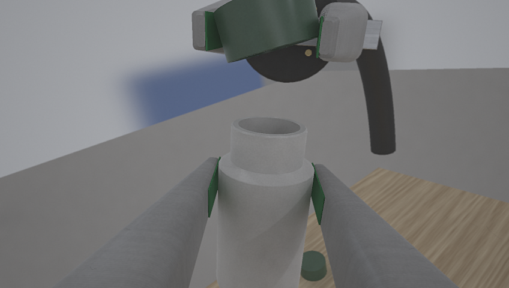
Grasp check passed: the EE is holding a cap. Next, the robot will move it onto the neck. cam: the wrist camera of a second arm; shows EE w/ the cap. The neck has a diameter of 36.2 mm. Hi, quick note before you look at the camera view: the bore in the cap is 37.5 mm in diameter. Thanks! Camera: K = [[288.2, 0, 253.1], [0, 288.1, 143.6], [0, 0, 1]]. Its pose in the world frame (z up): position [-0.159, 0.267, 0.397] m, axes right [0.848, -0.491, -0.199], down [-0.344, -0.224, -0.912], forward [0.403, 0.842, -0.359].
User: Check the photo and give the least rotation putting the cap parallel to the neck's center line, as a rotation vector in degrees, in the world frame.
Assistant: [12, 15, -2]

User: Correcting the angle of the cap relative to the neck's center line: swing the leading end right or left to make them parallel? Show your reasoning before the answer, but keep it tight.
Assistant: Leading end at (273, 50)
10 mm back along its center line: (267, 25)
If it were straight, that would be at (275, 24)
The difference has a component of 7.8 px left
At about 2.41 px/mm, that's 7.8 / 2.41 = 3.2 mm
Its rear end leans asin(3.2 / 10) = 19° that way, so its leading end points right
So: left

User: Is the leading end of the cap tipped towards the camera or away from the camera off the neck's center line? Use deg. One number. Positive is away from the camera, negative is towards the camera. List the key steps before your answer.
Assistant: If it were straight, the cap would be seen about 89° from end-on
It's seen about 91° from end-on
Its rear end leans 91 - 89 = 2° away from the camera, so its leading end points towards the camera
So: -2

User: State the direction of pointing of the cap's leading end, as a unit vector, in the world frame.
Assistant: [0.01, -0.12, -0.99]

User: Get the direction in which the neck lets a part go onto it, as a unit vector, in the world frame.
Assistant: [-0.24, 0.09, -0.97]

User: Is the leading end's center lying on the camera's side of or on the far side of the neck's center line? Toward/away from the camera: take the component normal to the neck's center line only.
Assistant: camera's side

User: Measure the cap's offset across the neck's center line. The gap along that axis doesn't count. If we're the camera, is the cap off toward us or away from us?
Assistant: toward us

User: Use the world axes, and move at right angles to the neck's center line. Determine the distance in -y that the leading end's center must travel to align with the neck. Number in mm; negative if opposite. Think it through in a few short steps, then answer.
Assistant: Move right ≈ 0.6 mm, along [0.80, -0.55, -0.25]
Move away from the camera ≈ 3.9 mm, along [0.55, 0.83, -0.06]
y: 0.6 × -0.55 + 3.9 × 0.83 = 2.9 mm
So: -2.9
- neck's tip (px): (269, 124)
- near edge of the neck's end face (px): (268, 135)
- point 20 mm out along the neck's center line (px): (272, 82)
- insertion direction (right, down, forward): [-0.06, 0.94, 0.33]
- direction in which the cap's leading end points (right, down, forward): [0.26, 0.93, 0.26]

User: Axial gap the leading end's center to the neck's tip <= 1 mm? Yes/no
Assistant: no
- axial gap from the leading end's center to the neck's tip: 33.9 mm
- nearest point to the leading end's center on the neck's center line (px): (274, 50)
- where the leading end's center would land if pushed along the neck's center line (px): (267, 126)
